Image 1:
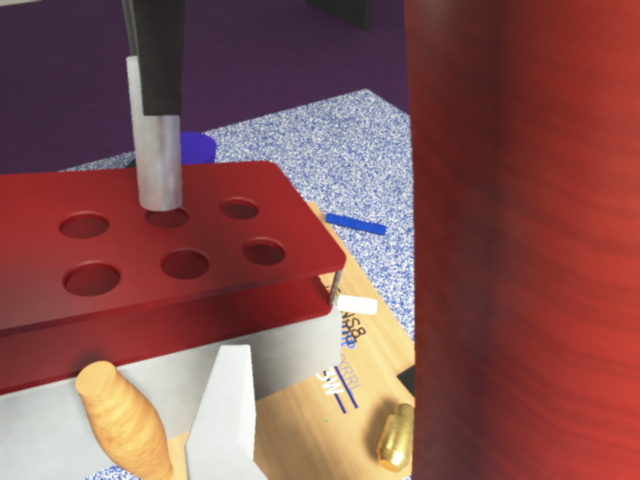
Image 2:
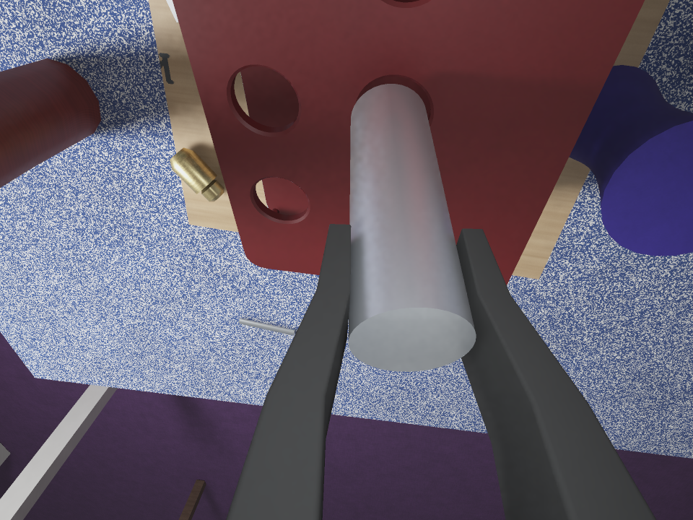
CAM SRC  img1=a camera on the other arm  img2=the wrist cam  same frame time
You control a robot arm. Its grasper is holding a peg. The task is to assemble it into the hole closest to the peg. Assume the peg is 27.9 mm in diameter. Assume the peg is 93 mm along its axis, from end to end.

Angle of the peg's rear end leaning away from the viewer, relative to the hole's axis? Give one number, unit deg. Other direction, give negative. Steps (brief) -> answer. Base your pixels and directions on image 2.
If it were straight, the peg would be seen about 31° from end-on
It's seen about 31° from end-on
Its rear end leans 31 - 31 = 0°
Final answer: 0
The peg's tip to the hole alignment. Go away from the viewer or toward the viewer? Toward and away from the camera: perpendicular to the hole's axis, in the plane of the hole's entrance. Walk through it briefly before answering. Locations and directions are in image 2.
Image 2: tip at (388, 120), hole at (393, 113)
Image 1: tip at (161, 202), hole at (168, 215)
Let g be the gap along the axis, d the offset away from image 2's camera, and s the offset to the right in image 2
s ≈ -1.5 mm
In image 2 it looks 2.6 mm out along the axis: 0.5 g + 0.87 d + 0.01 s = 2.6
In image 1 it looks 9.3 mm out along the axis: 0.82 g + 0.07 d + 0.57 s = 9.3
Solving: g = 12.8 mm, d = -4.3 mm
Final answer: away
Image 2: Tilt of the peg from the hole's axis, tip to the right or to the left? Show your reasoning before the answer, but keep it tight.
Tip at (388, 120)
50 mm back along its center line: (397, 212)
If it were straight, that would be at (371, 212)
The difference has a component of 25.6 px to the right
At about 3.46 px/mm, that's 25.6 / 3.46 = 7.4 mm
Its rear end leans asin(7.4 / 50) = 9° that way, so its tip points to the left
Final answer: left
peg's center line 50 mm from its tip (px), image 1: (156, 130)
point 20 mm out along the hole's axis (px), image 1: (167, 191)
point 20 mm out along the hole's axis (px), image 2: (388, 142)
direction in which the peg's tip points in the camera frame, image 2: [0.01, -0.75, 0.66]
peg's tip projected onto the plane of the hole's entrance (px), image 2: (391, 103)
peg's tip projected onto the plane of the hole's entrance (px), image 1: (162, 217)
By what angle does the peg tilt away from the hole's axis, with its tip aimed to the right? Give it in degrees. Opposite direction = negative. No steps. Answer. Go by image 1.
2
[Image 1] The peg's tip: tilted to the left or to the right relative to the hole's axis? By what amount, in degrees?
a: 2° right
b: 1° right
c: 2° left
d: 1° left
a
